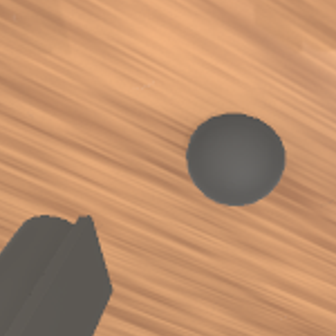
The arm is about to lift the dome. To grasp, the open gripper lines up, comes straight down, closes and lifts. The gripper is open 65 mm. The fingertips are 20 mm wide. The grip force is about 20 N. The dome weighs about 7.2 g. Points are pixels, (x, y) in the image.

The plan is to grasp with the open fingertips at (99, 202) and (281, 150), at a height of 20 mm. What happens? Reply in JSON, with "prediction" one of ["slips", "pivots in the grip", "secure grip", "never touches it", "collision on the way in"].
{"prediction": "never touches it"}
